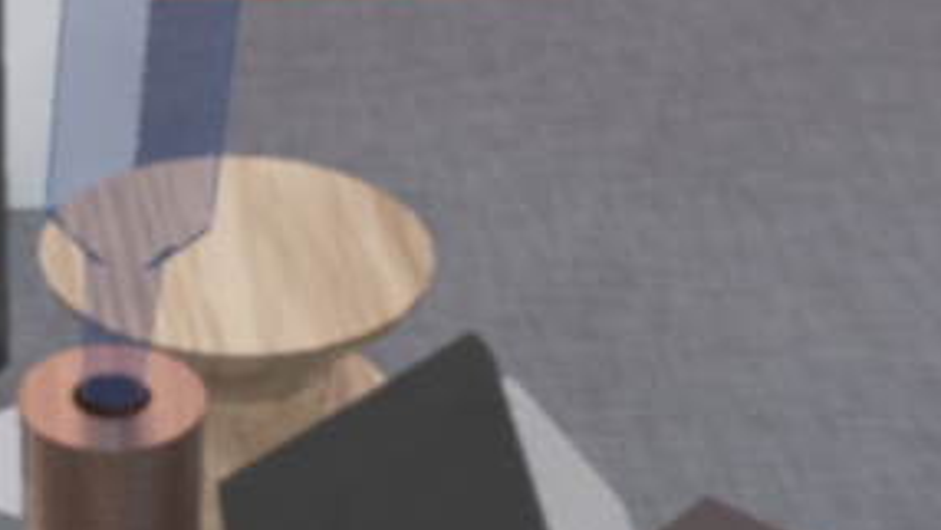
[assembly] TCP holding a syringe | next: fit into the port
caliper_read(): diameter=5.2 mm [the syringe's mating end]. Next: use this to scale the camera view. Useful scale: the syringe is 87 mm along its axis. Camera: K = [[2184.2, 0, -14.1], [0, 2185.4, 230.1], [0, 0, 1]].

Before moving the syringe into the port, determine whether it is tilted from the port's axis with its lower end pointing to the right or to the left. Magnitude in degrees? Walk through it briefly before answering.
Lower end at (111, 391)
20 mm back along its center line: (138, 117)
If it were straight, that would be at (110, 123)
The difference has a component of 29.0 px to the right
At about 16.06 px/mm, that's 29.0 / 16.06 = 1.8 mm
Its rear end leans asin(1.8 / 20) = 5° that way, so its lower end points to the left
So: Left, 5°
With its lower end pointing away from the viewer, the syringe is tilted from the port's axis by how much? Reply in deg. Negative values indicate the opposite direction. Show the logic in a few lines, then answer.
Lower end at (111, 391)
20 mm back along its center line: (138, 117)
If it were straight, that would be at (110, 123)
The difference has a component of 7.9 px away from the viewer
At about 7.25 px/mm, that's 7.9 / 7.25 = 1.1 mm
Its rear end leans asin(1.1 / 20) = 3° that way, so its lower end points toward the viewer
So: -3
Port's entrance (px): (111, 395)
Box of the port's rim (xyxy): [70, 373, 152, 419]
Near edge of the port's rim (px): (111, 419)
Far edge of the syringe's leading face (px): (111, 375)
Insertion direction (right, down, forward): [0.03, 0.87, 0.50]
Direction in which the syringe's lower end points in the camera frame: [-0.06, 0.89, 0.45]
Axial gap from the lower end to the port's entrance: 0.4 mm
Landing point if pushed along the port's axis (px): (111, 395)
